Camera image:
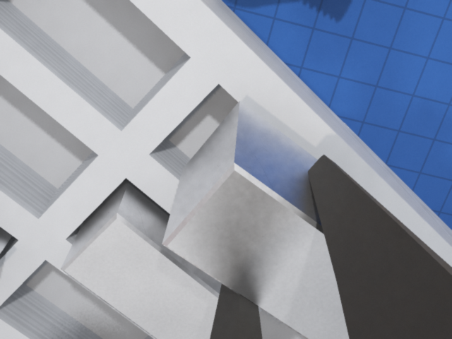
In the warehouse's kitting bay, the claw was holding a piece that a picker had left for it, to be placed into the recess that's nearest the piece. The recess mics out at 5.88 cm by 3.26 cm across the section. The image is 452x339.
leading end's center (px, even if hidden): [280, 185]
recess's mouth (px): [249, 179]
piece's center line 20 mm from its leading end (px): [283, 219]
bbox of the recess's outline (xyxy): [148, 83, 345, 262]
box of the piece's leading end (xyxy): [187, 104, 372, 257]
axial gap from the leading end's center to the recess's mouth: 11.5 mm
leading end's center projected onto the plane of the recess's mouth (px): [277, 170]
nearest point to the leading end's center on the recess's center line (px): [250, 194]
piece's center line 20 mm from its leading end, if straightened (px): [287, 216]

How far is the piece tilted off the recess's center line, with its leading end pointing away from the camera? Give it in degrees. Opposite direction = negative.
-2

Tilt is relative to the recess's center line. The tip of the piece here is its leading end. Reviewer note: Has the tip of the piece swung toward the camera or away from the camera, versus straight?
The tip has swung 2° toward the camera.

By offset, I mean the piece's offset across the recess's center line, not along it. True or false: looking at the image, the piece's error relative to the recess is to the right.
True

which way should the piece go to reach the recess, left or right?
left

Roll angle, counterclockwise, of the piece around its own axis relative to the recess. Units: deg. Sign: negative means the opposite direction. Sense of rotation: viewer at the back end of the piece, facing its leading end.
6

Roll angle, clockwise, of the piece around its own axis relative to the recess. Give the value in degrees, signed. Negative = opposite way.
-6

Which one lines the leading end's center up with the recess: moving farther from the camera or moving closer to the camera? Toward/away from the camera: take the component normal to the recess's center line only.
farther

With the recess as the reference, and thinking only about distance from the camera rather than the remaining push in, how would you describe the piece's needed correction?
Further from the camera

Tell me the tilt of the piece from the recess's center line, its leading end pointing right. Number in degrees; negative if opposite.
3

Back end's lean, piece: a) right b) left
b
